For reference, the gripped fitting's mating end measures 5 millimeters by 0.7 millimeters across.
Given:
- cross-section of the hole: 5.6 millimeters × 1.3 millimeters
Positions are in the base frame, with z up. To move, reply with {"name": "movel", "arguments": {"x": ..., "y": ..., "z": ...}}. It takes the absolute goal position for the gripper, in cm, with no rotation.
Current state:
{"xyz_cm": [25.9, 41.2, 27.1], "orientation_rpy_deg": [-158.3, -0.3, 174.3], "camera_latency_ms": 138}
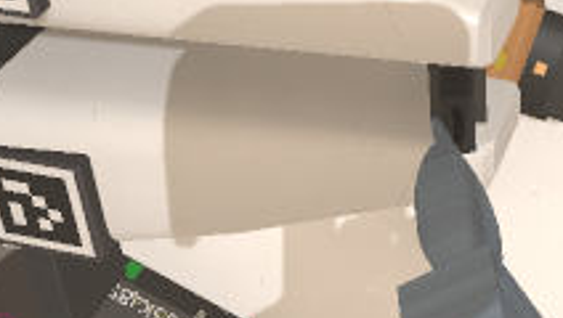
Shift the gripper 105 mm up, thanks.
{"name": "movel", "arguments": {"x": 25.9, "y": 41.2, "z": 37.6}}
